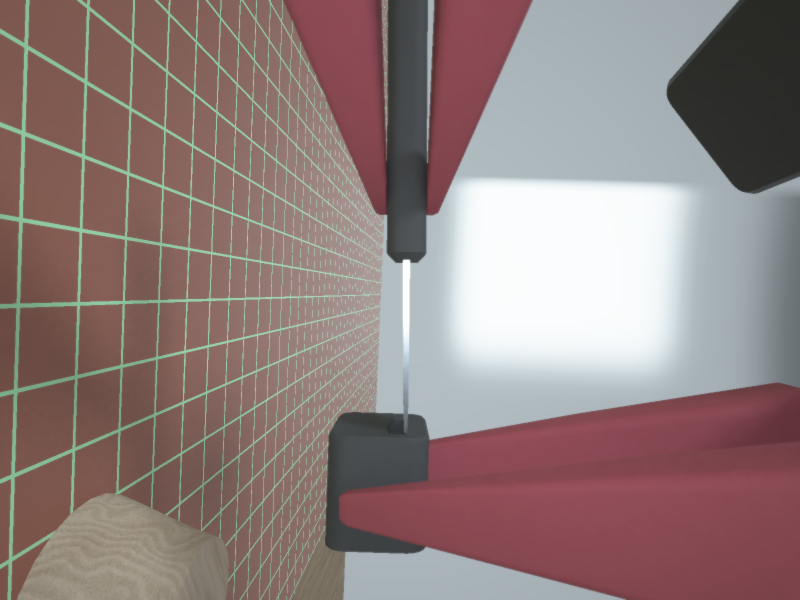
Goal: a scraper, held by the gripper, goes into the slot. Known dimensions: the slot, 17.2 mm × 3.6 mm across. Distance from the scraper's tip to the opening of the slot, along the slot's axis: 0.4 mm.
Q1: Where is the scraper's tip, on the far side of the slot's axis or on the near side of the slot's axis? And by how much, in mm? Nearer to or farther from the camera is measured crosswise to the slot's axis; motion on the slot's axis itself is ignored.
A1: near side, 1.1 mm

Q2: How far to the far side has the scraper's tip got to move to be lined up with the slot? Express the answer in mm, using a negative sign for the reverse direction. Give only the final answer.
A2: 1.1

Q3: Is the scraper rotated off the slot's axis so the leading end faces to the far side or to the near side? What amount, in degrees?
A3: far side, 2°

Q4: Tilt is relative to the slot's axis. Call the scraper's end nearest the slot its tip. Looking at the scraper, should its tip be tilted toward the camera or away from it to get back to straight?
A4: toward

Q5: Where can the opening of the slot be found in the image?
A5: [396, 425]

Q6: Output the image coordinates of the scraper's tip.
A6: [405, 425]

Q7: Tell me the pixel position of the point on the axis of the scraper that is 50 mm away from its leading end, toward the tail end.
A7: [406, 227]

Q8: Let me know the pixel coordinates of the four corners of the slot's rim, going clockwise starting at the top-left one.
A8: [390, 417], [403, 418], [403, 433], [388, 433]

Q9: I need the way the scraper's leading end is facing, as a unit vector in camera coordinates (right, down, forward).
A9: [0.00, 1.00, 0.02]

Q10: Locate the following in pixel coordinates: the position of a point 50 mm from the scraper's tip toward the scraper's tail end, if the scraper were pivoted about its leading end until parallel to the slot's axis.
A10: [411, 228]

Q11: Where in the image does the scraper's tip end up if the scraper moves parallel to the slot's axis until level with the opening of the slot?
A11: [405, 426]

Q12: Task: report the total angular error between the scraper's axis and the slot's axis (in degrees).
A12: 2°
